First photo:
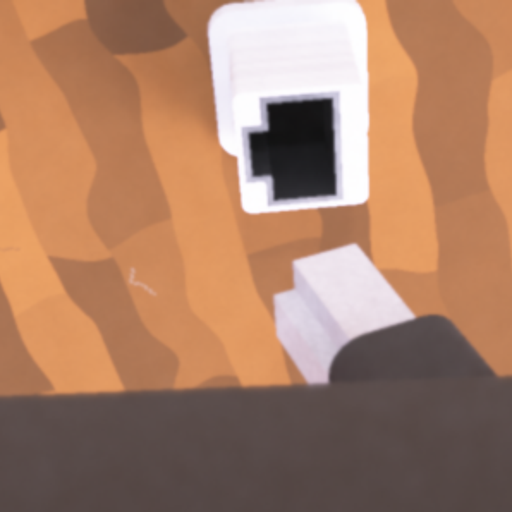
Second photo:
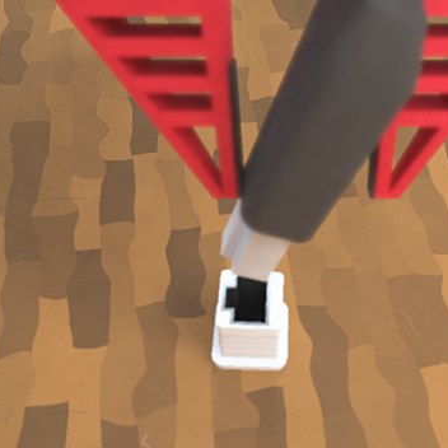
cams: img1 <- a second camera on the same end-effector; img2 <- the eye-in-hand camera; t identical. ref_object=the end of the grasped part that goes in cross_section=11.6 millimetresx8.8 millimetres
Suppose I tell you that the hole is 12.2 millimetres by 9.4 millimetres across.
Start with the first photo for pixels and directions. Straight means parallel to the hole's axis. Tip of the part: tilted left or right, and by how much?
Left by 18°
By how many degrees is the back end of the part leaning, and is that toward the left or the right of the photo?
18°, toward the right.
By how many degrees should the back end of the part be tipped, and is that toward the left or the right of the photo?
18°, toward the left.
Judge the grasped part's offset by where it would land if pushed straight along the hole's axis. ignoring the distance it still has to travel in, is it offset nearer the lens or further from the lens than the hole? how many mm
further from the lens, 3.7 mm
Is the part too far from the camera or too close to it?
Too far from the camera, by 3.7 mm.
